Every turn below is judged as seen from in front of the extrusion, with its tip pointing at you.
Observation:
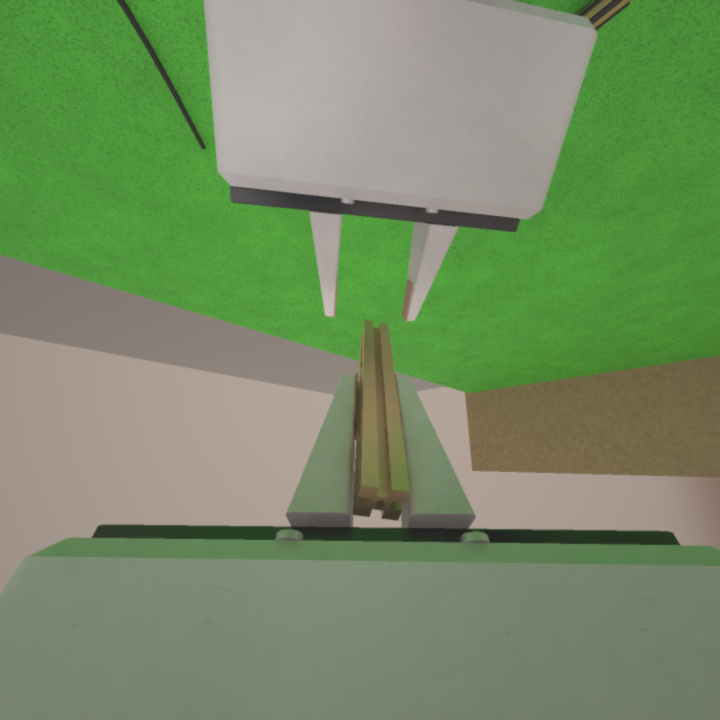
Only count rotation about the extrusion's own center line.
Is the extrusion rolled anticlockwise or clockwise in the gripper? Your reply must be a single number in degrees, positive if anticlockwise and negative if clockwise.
11

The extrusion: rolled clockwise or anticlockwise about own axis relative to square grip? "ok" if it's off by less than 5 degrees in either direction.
Anticlockwise

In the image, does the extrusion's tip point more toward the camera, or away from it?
Away
